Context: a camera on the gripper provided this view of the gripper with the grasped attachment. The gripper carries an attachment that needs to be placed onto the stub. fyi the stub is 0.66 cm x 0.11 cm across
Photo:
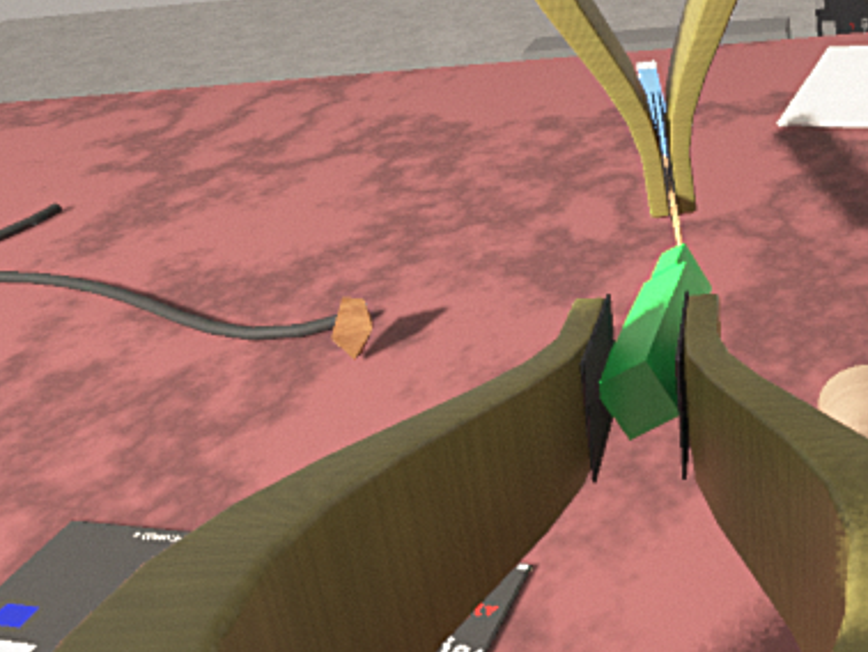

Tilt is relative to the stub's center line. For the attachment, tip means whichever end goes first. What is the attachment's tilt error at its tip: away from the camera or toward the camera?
The tip is off by 8° away from the camera.

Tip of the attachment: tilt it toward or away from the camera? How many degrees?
Toward, 8°

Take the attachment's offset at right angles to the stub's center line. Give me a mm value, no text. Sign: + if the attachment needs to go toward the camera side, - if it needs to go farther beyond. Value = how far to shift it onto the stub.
-4.7

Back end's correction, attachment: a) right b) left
a

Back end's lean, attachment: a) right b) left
b

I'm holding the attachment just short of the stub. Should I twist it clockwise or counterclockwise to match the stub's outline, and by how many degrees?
Clockwise, 24 degrees.

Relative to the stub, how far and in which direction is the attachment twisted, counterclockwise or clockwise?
It's twisted 24° counterclockwise.

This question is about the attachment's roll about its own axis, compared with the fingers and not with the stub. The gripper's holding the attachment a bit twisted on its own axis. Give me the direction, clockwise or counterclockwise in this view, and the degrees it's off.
Counterclockwise, 28°

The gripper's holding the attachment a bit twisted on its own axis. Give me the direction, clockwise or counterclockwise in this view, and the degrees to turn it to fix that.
Clockwise, 28°
